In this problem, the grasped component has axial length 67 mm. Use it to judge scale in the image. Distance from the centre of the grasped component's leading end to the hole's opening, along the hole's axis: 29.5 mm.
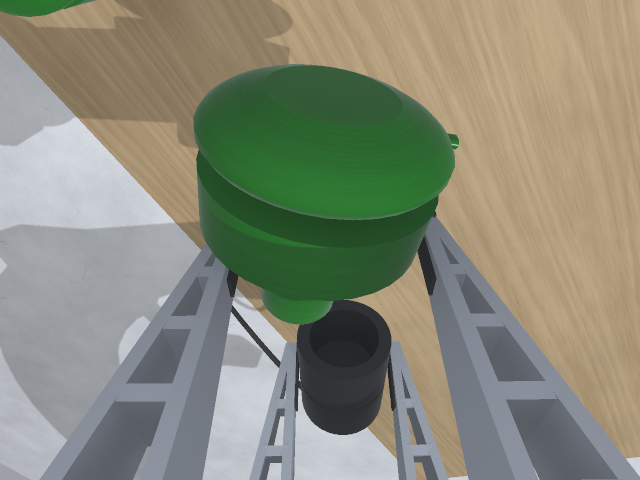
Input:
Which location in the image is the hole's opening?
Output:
(343,336)

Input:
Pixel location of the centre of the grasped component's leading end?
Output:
(297,295)

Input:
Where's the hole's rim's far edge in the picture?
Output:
(342,308)

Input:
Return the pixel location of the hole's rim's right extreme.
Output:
(378,335)

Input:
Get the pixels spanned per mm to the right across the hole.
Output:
2.7

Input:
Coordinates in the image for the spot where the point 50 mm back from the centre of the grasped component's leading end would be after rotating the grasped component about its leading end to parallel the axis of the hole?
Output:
(286,157)

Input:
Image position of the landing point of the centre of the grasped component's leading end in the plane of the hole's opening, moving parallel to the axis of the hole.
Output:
(301,348)

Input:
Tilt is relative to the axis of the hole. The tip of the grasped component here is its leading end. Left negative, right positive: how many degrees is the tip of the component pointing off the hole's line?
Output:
-10°

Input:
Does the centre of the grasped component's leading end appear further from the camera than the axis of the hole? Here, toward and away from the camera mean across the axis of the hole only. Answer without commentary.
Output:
No

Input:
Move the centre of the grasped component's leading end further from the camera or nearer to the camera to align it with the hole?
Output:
Further
